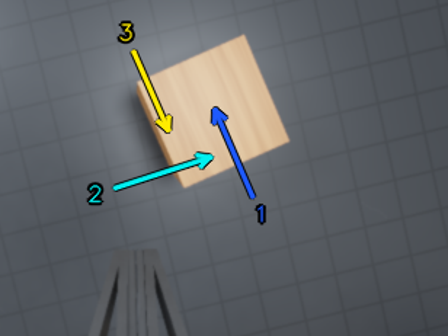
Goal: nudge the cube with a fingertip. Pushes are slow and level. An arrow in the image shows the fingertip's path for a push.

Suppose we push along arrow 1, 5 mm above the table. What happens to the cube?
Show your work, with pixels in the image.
The push goes from (252, 196) to (215, 109).
In the image, it goes mostly up.
The center of mass is at (203, 113). Projected to the push's height, it's at (197, 114).
The push's line passes right of the center of mass.
Pushing up, right of the center of mass, turns it counterclockwise.
Answer: It slides, and turns counterclockwise by about 15° (seen from above).
